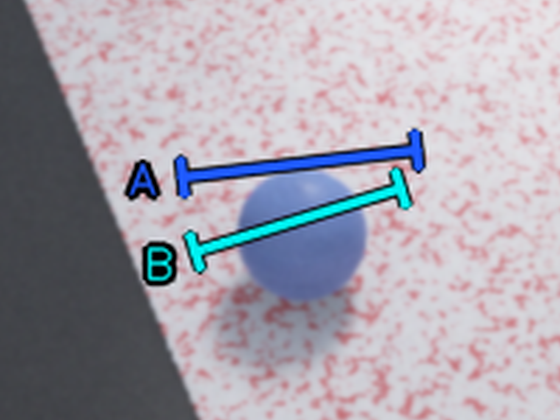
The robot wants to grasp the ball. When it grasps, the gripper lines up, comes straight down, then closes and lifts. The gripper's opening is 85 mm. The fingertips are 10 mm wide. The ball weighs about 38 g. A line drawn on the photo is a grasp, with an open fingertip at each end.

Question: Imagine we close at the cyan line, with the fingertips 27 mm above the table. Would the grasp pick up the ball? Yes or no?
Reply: Yes
